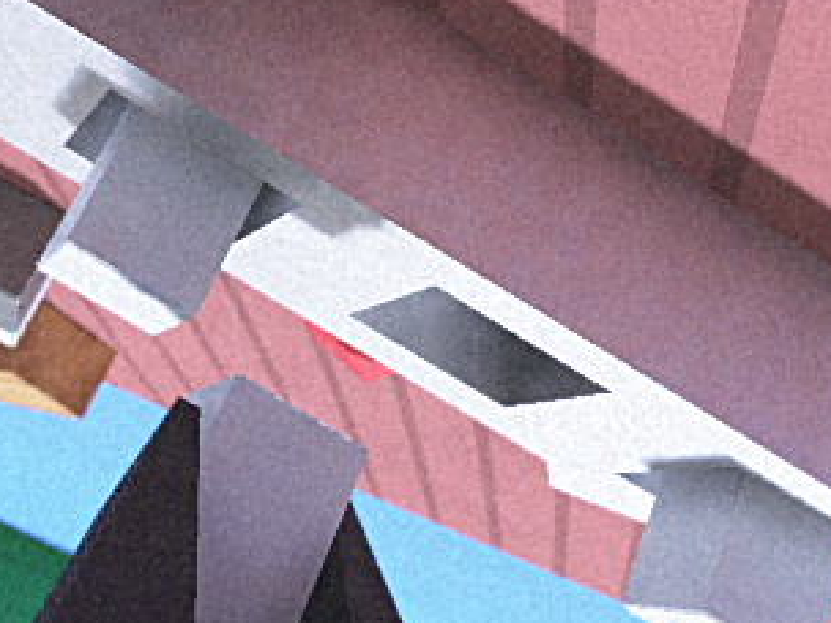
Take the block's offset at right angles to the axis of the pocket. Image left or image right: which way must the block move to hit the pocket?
Image right
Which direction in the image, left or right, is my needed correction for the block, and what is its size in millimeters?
Right, 14.9 mm
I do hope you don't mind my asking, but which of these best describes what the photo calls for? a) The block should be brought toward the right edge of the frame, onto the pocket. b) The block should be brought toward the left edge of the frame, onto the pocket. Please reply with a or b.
a
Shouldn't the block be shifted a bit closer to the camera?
No
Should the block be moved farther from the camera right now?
Yes
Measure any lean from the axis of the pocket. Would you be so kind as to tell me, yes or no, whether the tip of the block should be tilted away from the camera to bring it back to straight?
No
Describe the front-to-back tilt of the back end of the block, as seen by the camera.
Leaning toward the camera
